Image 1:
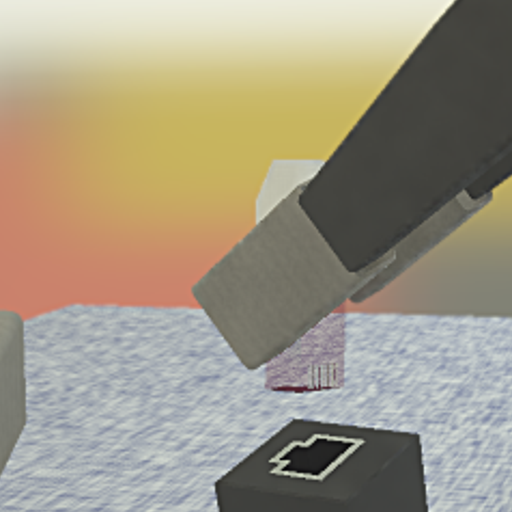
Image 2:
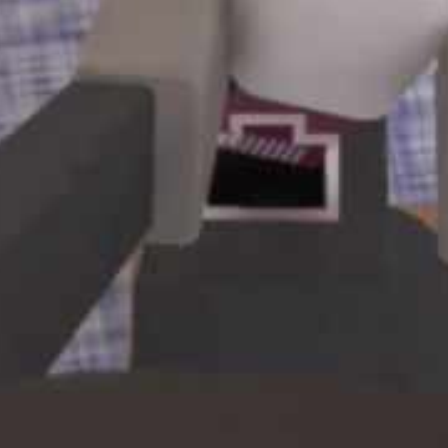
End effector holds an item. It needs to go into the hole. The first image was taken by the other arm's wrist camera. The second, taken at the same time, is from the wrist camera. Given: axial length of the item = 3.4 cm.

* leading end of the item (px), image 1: [304, 389]
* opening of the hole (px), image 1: [318, 456]
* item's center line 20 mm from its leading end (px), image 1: [307, 257]
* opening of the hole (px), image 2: [267, 176]
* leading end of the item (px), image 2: [258, 125]
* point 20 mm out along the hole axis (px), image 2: [264, 90]
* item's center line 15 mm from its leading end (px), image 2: [311, 54]
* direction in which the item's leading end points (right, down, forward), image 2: [-0.33, 0.46, 0.82]
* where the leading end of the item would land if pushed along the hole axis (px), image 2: [260, 174]
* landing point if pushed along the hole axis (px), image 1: [314, 458]

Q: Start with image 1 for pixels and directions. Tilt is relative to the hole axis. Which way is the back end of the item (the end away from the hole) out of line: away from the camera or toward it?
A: Away from the camera

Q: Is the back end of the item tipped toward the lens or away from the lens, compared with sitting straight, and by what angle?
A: Away from the lens, 17°

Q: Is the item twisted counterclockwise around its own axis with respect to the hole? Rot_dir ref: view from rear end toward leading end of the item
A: no

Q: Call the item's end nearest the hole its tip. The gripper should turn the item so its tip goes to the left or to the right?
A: So the tip goes to the right.

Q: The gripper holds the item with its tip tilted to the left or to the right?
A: The tip is tilted to the left.

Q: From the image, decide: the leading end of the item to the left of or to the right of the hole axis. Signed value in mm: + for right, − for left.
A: -1

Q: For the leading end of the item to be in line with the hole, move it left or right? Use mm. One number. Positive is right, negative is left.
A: 1

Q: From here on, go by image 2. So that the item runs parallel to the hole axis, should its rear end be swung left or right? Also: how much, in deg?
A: 19 deg left

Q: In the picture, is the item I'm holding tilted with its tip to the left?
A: Yes
